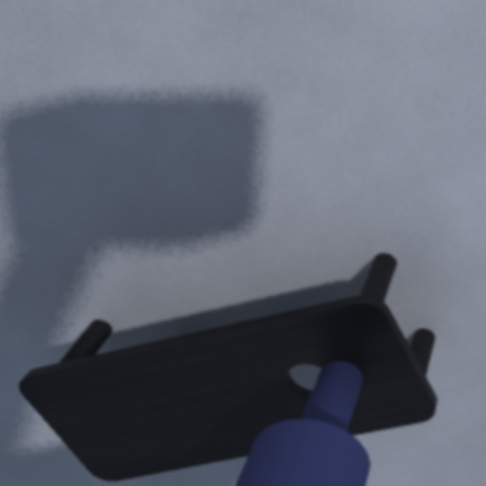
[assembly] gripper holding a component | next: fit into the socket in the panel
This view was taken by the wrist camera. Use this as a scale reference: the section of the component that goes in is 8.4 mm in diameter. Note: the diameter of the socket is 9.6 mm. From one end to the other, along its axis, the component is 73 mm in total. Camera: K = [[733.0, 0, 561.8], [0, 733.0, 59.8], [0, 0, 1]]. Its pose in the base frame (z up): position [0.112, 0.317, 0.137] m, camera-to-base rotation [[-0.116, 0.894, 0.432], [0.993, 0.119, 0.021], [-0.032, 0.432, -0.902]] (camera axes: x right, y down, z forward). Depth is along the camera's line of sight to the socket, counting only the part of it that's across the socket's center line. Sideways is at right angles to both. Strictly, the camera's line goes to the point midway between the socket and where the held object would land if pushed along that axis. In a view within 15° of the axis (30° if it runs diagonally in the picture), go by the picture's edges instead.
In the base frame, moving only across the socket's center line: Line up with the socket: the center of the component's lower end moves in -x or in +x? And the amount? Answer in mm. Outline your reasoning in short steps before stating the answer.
Move right ≈ -5.2 mm, along [0.28, 0.96, 0.00]
Move away from the camera ≈ 4.6 mm, along [0.96, -0.28, 0.00]
x: -5.2 × 0.28 + 4.6 × 0.96 = 3.0 mm
Answer: 3.0 mm +x
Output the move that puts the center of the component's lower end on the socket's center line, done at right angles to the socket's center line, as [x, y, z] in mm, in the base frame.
[3.0, -6.3, 0.0]
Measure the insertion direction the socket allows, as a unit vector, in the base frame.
[0.00, 0.00, -1.00]
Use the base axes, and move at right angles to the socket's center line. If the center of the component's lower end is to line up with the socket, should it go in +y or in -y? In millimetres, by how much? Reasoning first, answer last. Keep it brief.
Move right ≈ -5.2 mm, along [0.28, 0.96, 0.00]
Move away from the camera ≈ 4.6 mm, along [0.96, -0.28, 0.00]
y: -5.2 × 0.96 + 4.6 × -0.28 = -6.3 mm
Answer: 6.3 mm -y
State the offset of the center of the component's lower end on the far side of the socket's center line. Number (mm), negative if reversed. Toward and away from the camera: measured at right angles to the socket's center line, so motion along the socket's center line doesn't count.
-4.6
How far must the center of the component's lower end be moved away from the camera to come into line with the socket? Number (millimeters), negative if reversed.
4.6
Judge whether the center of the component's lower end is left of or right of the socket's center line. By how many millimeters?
5.2 mm right
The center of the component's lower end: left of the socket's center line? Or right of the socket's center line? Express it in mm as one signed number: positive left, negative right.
-5.2
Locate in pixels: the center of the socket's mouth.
[309, 382]
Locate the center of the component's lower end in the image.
[341, 375]
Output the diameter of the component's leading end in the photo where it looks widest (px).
42
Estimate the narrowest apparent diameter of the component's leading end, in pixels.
29
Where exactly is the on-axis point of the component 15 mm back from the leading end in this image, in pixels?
[316, 446]
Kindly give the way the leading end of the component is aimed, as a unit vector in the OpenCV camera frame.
[0.02, -0.43, 0.90]
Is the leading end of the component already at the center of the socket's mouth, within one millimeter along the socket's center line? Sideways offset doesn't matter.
Yes
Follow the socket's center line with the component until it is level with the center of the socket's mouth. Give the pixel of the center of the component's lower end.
[342, 374]
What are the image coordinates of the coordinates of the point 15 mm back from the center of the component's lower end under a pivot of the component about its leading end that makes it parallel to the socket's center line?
[315, 446]
